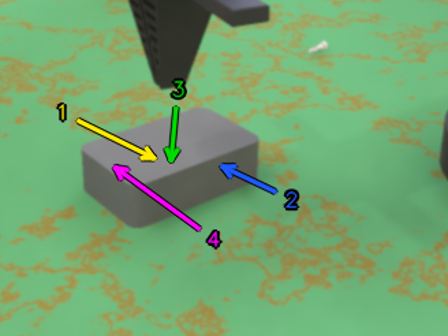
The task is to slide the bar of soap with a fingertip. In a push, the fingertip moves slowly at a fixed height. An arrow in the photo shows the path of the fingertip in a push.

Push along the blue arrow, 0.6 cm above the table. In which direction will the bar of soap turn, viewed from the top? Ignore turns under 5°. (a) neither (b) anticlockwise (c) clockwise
b
